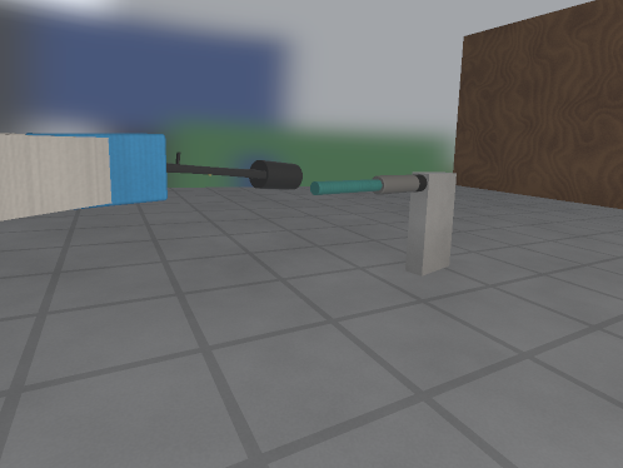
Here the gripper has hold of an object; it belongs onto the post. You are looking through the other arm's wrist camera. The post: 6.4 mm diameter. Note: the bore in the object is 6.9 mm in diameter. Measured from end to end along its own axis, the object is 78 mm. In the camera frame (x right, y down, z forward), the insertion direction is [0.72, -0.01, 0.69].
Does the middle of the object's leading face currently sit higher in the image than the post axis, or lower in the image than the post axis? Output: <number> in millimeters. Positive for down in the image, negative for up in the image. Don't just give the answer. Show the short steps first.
Leading end at [293, 176], post at [314, 188]
Gap along the axis ≈ 3.4 mm
Pushed straight on, it lands at [298, 176]
Its miss has a component of 12.4 px up in the image
Scale that way ≈ 2.14 px/mm
Offset = 12.4 / 2.14 = 5.8 mm
Answer: -5.8

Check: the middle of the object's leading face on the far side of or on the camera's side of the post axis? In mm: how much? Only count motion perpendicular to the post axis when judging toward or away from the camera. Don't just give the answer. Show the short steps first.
Leading end at [293, 176], post at [314, 188]
Gap along the axis ≈ 3.4 mm
Pushed straight on, it lands at [298, 176]
Its miss has a component of 15.5 px away from the camera
Scale that way ≈ 1.41 px/mm
Offset = 15.5 / 1.41 = 11.0 mm
Answer: 11.0 mm to the far side

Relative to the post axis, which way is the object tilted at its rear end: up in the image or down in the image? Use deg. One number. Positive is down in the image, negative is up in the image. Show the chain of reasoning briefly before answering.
Leading end at [293, 176]
50 mm back along its center line: [201, 169]
If it were straight, that would be at [191, 179]
The difference has a component of 8.3 px up in the image
At about 2.67 px/mm, that's 8.3 / 2.67 = 3.1 mm
Its rear end leans asin(3.1 / 50) = 4° that way, so its leading end points down in the image
Answer: -4

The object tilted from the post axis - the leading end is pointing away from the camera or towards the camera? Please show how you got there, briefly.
Leading end at [293, 176]
50 mm back along its center line: [201, 169]
If it were straight, that would be at [191, 179]
The difference has a component of 8.4 px towards the camera
At about 1.2 px/mm, that's 8.4 / 1.2 = 7.0 mm
Its rear end leans asin(7.0 / 50) = 8° that way, so its leading end points away from the camera
Answer: Away

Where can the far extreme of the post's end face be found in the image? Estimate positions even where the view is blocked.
[310, 188]

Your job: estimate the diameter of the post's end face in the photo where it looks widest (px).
14

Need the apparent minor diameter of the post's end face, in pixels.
9

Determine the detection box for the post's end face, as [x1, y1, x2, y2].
[310, 181, 319, 195]

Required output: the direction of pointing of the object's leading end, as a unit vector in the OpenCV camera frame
[0.62, 0.06, 0.78]

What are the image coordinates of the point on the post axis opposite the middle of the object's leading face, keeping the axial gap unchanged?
[309, 188]
